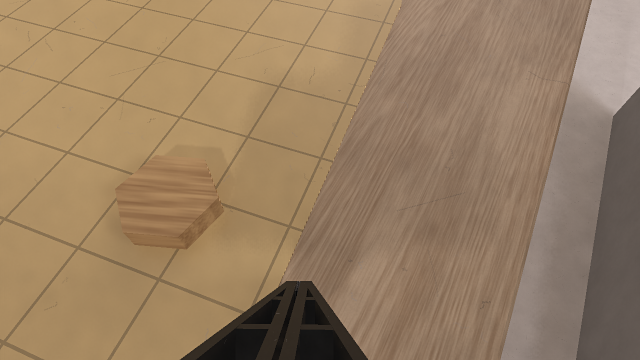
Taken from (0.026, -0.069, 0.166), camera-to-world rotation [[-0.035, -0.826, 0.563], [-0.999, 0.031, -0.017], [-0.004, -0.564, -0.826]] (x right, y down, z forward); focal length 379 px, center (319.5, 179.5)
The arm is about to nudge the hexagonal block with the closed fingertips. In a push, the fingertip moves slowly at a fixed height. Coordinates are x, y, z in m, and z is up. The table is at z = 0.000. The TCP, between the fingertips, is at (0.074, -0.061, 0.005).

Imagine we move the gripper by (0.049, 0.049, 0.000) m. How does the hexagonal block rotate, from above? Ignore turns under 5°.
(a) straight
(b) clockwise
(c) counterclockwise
c

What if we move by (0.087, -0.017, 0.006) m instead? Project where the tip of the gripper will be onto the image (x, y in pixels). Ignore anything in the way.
(329, 133)

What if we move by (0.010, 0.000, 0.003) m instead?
(298, 275)
